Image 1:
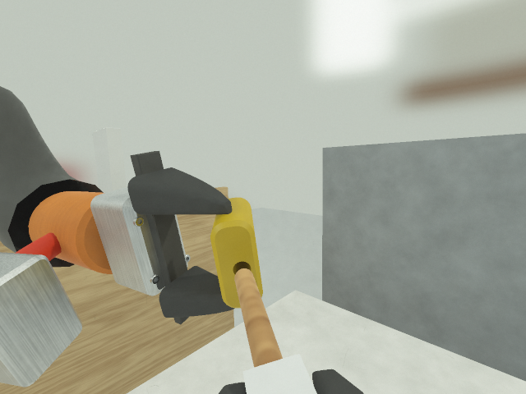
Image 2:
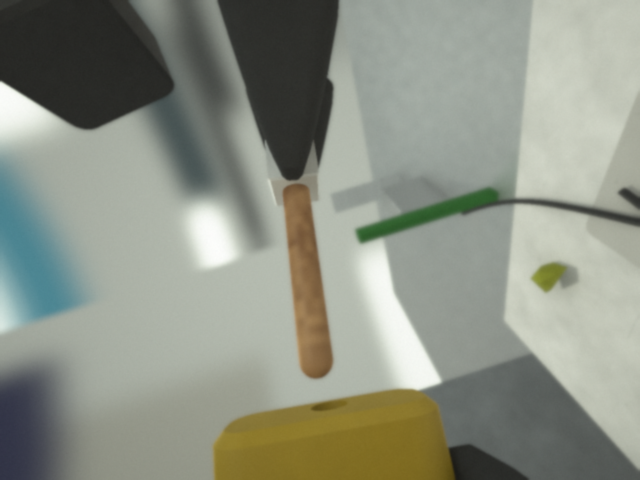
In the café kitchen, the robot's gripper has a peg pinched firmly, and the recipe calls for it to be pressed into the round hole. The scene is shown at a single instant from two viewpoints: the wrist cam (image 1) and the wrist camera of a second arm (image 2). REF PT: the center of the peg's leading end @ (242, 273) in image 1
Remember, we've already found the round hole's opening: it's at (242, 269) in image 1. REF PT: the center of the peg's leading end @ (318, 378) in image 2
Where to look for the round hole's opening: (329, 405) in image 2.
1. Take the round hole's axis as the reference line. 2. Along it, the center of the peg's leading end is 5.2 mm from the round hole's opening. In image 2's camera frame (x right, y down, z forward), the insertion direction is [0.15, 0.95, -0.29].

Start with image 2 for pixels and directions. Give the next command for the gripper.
Tilt the peg's rear end 8.2° towards the camera, pivoting on its tip. Move the peg 1.5 mm right. Then guide it straight in.
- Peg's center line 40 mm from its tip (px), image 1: (266, 357)
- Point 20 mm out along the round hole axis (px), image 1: (242, 300)
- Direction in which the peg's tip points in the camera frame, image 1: [-0.25, -0.26, 0.93]
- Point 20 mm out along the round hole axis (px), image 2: (315, 305)
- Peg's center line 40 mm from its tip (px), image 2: (298, 213)
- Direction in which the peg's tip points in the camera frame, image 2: [0.14, 0.90, -0.42]
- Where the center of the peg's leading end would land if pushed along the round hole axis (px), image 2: (322, 406)
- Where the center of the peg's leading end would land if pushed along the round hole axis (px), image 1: (242, 266)

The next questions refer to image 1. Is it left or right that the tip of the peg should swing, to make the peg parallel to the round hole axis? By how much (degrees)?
Right, 8.3°

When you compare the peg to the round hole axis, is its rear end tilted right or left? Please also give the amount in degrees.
Right, 8.3°
